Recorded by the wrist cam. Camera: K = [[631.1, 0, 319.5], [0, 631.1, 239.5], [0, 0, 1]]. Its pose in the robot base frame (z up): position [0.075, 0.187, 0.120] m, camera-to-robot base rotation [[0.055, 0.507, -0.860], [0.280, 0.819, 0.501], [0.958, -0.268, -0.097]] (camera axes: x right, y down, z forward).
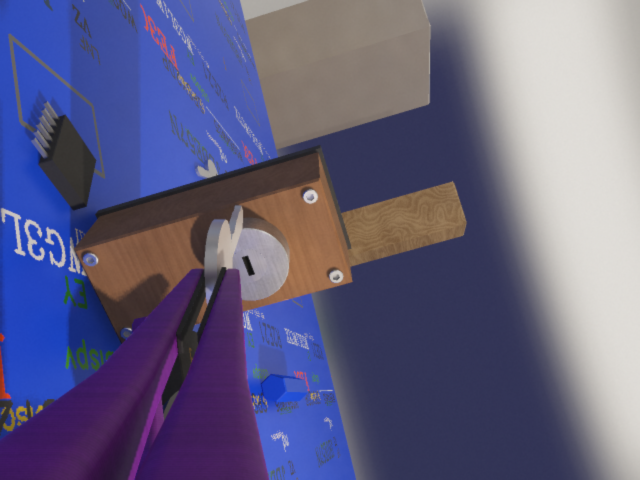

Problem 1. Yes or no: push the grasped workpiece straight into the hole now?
No. Twist the grasped workpiece 17° anticlockwise, as seen from its rear end. Move the grasped workpiece 6.9 mm to the right and 27.9 mm further from the camera. Then slide it straight in.

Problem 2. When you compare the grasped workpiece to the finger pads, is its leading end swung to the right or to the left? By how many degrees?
Right, 1°

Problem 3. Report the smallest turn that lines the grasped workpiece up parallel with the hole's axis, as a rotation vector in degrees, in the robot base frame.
[0, -1, 2]

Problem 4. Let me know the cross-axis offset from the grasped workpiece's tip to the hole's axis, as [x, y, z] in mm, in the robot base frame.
[3.3, 27.4, -8.2]

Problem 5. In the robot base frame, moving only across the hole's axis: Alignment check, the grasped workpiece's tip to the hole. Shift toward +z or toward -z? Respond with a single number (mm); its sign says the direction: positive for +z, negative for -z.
-8.2

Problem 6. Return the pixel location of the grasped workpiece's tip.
(239, 213)

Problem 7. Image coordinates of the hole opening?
(248, 265)

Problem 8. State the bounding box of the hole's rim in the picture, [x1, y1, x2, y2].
[241, 255, 255, 276]

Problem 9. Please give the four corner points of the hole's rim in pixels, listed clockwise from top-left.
(241, 257), (247, 255), (255, 274), (248, 276)

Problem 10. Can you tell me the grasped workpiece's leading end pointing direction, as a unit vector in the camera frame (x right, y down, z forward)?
[0.01, -0.39, 0.92]

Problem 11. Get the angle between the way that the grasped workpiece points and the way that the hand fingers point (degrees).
2°

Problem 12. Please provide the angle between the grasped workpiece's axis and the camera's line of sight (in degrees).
22°

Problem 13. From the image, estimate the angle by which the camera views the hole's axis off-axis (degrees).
27°

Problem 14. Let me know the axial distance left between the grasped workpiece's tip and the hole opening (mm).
18.6 mm

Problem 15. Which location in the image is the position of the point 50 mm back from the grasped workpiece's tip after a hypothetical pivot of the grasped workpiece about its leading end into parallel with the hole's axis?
(221, 283)

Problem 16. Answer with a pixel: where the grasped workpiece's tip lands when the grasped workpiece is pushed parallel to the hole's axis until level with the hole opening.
(244, 194)
